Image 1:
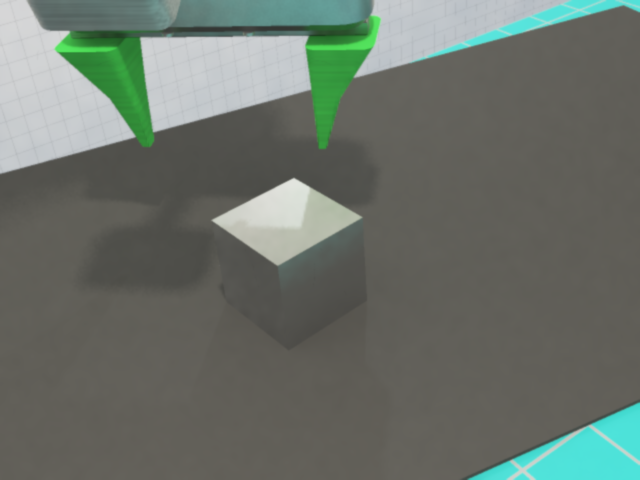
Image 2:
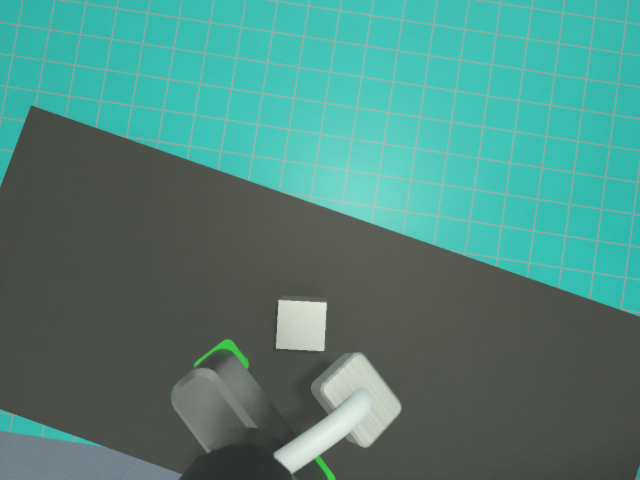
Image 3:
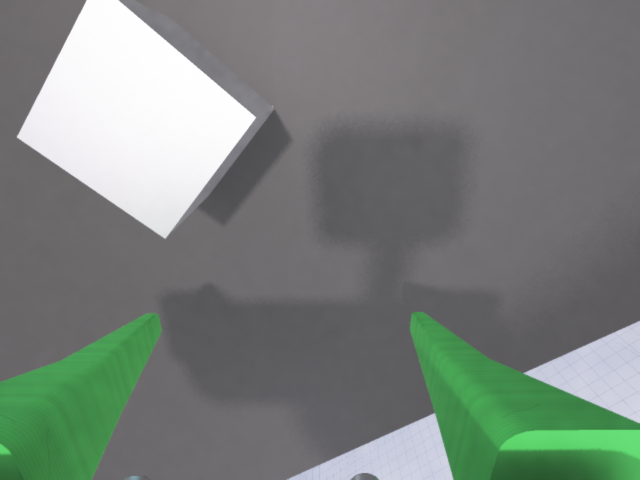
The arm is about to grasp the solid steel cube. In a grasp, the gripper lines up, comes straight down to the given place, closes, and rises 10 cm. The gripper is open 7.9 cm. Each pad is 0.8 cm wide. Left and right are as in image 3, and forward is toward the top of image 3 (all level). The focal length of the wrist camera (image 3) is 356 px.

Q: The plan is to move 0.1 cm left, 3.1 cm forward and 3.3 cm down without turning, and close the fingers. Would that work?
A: No.

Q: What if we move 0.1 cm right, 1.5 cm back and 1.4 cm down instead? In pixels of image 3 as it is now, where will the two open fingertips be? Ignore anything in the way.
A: (185, 333) and (399, 332)
